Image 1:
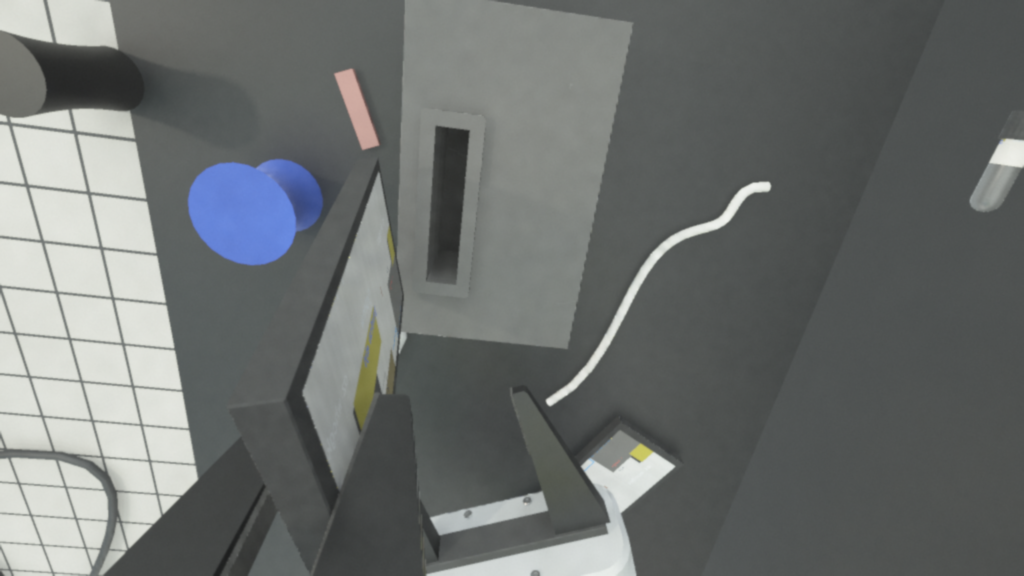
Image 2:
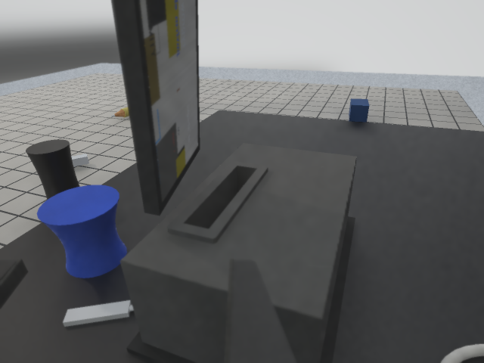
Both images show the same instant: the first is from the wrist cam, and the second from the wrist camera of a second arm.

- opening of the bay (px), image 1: [446, 210]
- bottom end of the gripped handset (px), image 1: [382, 233]
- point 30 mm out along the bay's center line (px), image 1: [436, 231]
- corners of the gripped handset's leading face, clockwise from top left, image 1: [357, 158], [378, 157], [404, 295], [386, 297]
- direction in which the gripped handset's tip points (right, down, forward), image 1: [-0.16, -0.50, 0.85]
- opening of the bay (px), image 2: [225, 192]
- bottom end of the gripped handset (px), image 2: [175, 177]
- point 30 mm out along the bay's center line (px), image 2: [221, 137]
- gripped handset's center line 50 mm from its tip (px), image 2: [169, 80]
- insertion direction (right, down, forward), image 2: [0.03, 0.88, 0.48]
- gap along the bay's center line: 0.96 cm
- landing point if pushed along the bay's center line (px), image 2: [178, 193]
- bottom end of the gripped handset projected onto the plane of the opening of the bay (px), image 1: [388, 226]

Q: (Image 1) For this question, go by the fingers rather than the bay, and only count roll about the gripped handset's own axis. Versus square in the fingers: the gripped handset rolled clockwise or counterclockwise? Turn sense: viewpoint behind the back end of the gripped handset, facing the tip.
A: counterclockwise

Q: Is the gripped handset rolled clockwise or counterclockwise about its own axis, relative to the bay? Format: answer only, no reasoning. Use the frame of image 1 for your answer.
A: counterclockwise

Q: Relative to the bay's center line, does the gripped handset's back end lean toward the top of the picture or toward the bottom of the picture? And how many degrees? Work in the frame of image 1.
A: down, 7°

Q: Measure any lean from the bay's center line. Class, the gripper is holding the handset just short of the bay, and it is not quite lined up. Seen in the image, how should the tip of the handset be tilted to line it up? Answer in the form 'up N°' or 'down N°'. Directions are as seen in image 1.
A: down 7°

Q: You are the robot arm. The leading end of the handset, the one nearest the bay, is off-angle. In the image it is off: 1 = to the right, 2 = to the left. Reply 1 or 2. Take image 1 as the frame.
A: 2

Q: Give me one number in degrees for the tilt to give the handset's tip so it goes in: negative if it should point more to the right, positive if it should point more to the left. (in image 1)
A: -8°

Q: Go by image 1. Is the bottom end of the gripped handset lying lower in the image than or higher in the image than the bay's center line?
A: lower

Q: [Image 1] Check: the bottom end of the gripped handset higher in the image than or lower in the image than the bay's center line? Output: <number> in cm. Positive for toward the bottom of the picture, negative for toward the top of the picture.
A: +0.63
